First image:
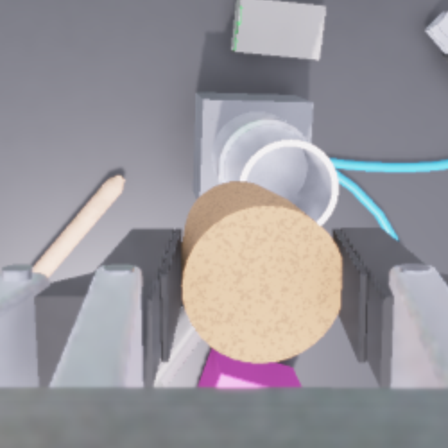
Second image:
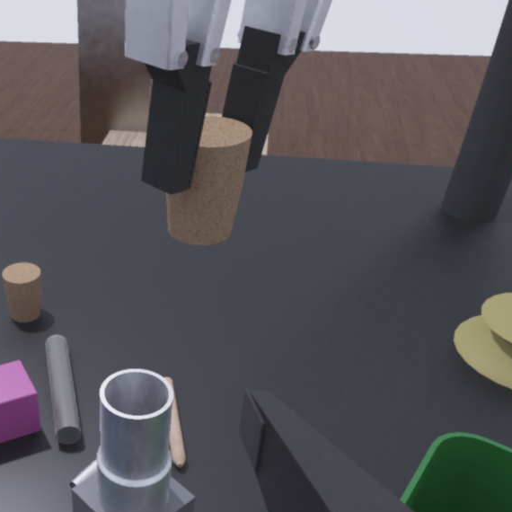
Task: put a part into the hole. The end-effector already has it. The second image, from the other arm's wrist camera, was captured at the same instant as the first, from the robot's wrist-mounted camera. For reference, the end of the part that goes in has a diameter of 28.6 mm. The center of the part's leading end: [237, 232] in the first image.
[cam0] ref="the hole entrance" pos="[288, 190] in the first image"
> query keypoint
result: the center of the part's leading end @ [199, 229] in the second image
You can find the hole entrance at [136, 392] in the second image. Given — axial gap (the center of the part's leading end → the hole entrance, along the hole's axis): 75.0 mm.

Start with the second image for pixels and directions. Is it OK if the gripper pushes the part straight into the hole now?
Not yet. Move the part 21.7 mm to the left and 16.7 mm nearer to the camera. Then push it straight in.
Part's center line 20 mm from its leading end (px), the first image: [249, 256]
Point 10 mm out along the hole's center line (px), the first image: [294, 196]
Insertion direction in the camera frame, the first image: [-0.10, -0.22, 0.97]
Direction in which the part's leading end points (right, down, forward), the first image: [-0.10, -0.22, 0.97]
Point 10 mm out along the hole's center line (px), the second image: [137, 376]
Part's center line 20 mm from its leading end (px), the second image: [203, 182]
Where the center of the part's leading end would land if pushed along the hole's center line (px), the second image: [185, 372]
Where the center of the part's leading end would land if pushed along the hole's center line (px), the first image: [207, 174]
